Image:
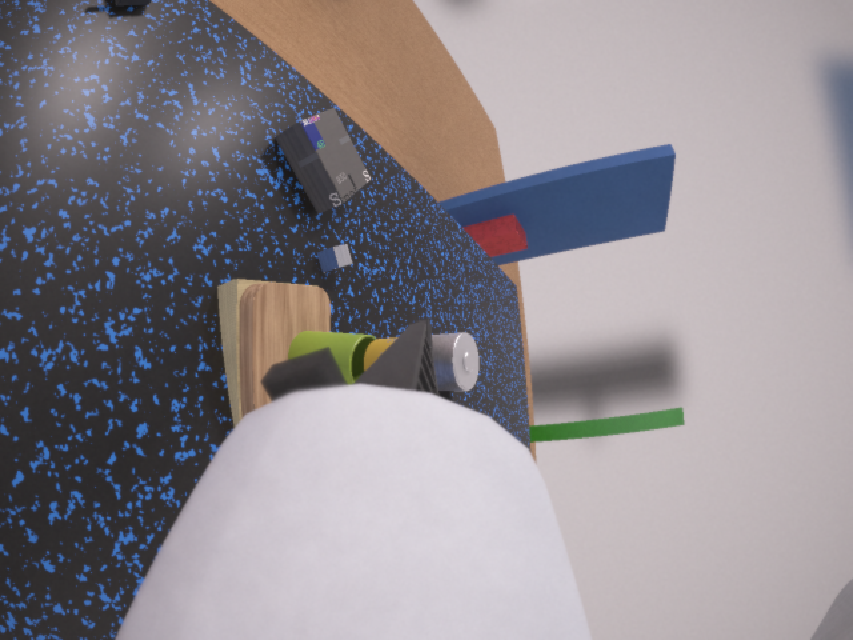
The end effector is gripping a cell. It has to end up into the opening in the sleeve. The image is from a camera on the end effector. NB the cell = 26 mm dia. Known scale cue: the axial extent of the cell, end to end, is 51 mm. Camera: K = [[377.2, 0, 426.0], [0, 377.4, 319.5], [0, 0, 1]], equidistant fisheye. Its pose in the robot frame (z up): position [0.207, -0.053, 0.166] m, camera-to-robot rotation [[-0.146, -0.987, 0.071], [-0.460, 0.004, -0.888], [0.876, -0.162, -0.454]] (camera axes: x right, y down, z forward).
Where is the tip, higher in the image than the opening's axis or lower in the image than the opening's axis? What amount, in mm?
0 mm
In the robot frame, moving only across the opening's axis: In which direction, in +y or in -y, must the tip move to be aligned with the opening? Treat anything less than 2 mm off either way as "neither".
+y
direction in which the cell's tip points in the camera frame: [-0.84, 0.09, 0.53]
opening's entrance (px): [367, 363]
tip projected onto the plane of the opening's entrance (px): [372, 363]
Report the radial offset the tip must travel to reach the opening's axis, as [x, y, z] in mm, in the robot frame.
[0.3, 4.3, 0.1]
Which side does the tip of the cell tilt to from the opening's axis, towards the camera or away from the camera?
away
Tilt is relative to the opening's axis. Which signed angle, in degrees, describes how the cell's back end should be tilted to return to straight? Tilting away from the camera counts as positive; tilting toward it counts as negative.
+6°
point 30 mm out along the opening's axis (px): [419, 369]
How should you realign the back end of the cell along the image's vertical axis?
Tilt it down
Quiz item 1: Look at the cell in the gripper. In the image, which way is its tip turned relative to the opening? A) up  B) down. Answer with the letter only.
B
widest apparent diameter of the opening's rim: 53 px
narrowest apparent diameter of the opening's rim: 31 px
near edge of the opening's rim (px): [351, 361]
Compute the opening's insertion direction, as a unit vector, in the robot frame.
[0.19, 0.00, -0.98]
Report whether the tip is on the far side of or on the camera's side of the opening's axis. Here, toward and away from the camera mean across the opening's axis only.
far side
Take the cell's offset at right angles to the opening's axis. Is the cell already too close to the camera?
No
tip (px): [379, 364]
